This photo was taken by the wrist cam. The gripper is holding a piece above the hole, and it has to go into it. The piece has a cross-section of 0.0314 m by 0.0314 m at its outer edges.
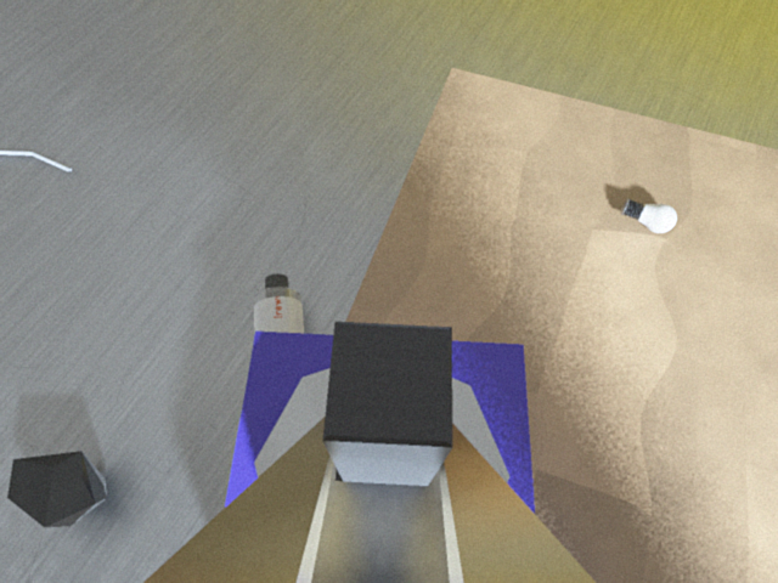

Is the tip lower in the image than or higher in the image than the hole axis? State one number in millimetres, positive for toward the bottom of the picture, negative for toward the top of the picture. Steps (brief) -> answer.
Tip at x=387, y=441, hole at x=384, y=436
Gap along the axis ≈ 0.2 mm
Pushed straight in, it lands at x=387, y=441
Its miss has a component of 5.5 px toward the bottom of the picture
Scale that way ≈ 2.61 px/mm
Offset = 5.5 / 2.61 = 2.1 mm
Answer: +2.1

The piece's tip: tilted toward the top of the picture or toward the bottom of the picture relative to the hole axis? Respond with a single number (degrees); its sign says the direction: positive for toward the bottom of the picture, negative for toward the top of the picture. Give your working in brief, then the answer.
Tip at x=387, y=441
50 mm back along its center line: x=389, y=410
If it were straight, that would be at x=389, y=410
The difference has a component of 0.3 px toward the top of the picture
At about 3.27 px/mm, that's 0.3 / 3.27 = 0.1 mm
Its back end leans asin(0.1 / 50) = 0° that way
Answer: 0

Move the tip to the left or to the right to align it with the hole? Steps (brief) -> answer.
Tip at x=387, y=441, hole at x=384, y=436
Gap along the axis ≈ 0.2 mm
Pushed straight in, it lands at x=387, y=441
Its miss has a component of 3.6 px to the right
Scale that way ≈ 2.56 px/mm
Offset = 3.6 / 2.56 = 1.4 mm
Answer: Left
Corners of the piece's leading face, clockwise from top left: x=353, y=402, x=425, y=406, x=424, y=482, x=347, y=478
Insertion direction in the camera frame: [-0.01, 0.45, 0.89]
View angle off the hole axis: 11°
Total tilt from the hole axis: 0°
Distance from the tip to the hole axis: 2.5 mm
